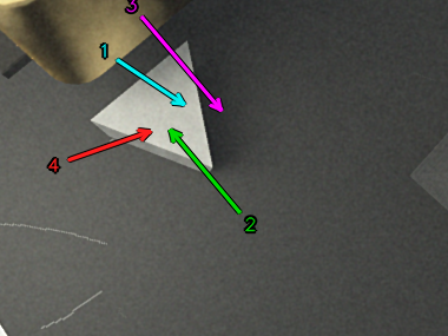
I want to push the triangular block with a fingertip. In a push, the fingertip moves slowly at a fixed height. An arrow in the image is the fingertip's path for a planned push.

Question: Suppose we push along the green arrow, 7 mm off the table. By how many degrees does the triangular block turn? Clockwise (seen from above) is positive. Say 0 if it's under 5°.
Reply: 0
